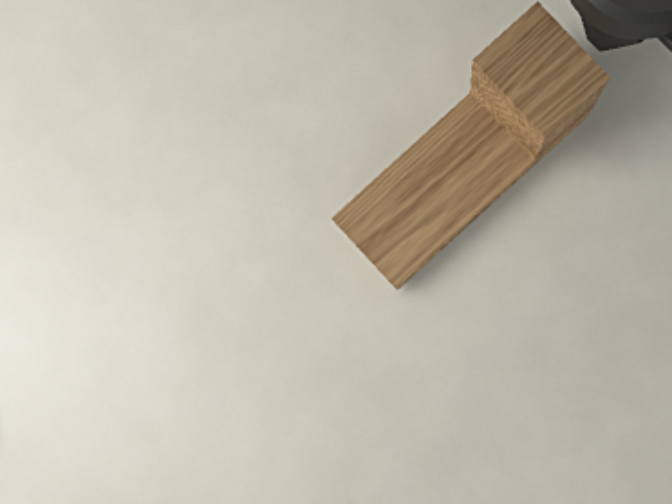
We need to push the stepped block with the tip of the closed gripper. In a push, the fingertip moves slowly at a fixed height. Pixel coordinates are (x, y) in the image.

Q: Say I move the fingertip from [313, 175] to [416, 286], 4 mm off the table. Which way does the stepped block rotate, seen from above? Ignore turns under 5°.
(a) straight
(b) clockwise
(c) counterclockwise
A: c
